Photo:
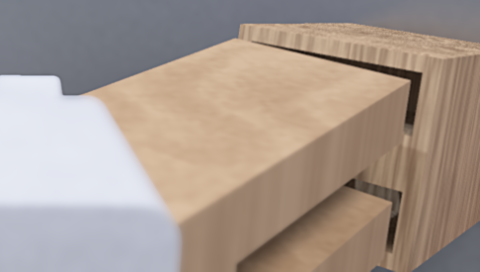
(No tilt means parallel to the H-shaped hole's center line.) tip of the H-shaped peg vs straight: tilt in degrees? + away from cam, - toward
-7.0°
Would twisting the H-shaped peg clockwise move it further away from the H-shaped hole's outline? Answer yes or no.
Yes
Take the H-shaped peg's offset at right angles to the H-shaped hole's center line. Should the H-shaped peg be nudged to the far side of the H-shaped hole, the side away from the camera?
Yes
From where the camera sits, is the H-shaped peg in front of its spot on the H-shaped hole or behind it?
in front
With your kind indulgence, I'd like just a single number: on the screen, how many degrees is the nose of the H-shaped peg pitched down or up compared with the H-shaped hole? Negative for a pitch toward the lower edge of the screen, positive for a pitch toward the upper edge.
+8.3°
